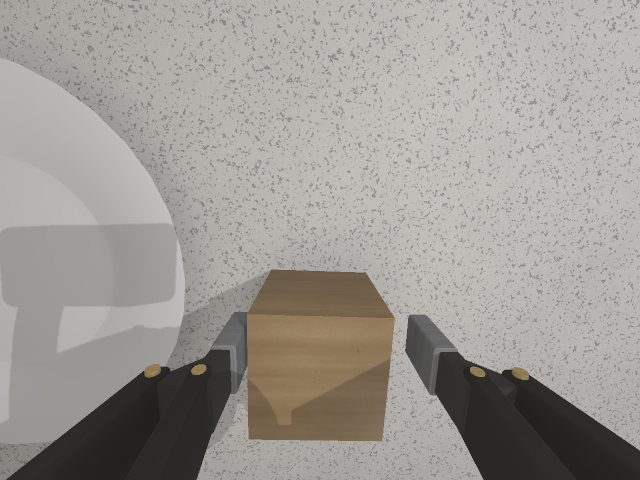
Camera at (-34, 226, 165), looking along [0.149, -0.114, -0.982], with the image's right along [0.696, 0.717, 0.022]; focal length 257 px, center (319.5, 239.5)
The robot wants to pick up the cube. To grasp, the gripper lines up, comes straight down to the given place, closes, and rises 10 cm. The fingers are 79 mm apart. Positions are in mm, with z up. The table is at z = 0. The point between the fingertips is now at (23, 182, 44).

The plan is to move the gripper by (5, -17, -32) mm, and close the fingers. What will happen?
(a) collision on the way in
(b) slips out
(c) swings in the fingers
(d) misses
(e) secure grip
e
